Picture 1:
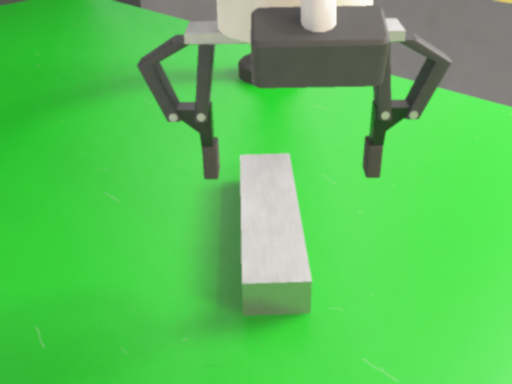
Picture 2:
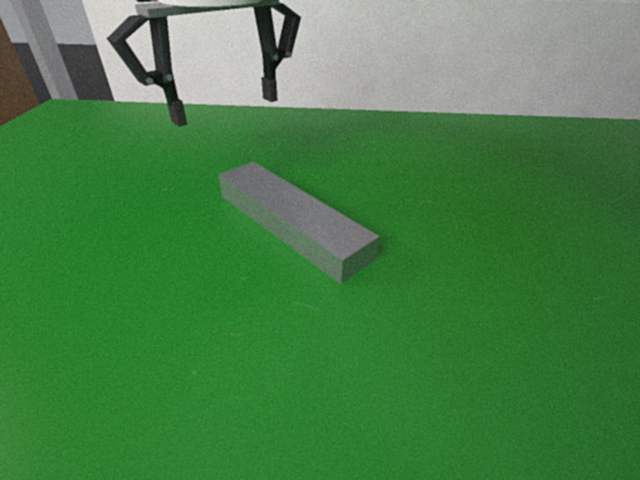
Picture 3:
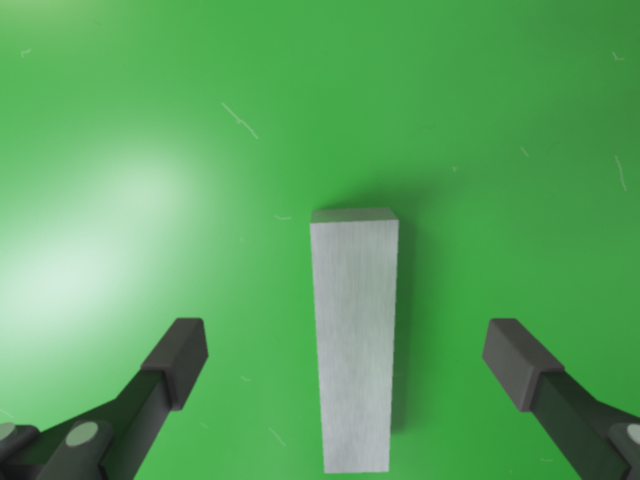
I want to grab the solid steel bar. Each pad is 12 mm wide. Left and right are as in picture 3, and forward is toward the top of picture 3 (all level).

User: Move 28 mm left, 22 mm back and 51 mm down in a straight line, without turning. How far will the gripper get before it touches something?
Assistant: All the way
